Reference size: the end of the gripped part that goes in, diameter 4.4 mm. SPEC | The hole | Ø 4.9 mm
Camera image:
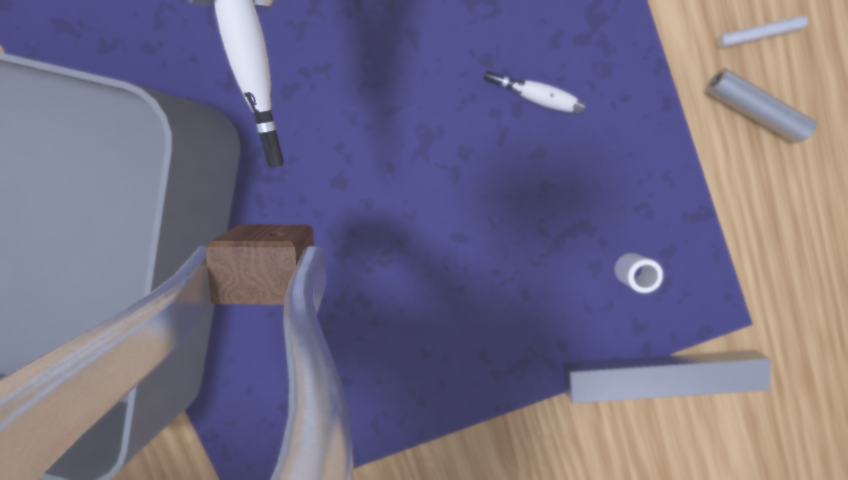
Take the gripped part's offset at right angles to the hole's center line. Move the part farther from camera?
Yes
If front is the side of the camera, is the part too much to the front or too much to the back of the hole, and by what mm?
Too much to the front, 5.3 mm.
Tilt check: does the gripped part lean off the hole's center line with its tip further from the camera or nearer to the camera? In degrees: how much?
3.0 degrees further
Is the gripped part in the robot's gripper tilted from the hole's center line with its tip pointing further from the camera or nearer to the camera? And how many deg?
3.0 degrees further
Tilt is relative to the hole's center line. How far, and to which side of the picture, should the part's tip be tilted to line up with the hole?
10.9° to the left
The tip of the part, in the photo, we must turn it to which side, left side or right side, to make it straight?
left
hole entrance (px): (277, 234)
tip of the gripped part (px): (276, 166)
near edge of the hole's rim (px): (277, 236)
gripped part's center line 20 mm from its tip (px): (256, 89)
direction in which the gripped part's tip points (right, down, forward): [0.15, 0.93, 0.34]
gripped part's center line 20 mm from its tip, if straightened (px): (271, 88)
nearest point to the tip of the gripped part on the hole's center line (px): (273, 164)
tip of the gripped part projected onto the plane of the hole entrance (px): (280, 238)
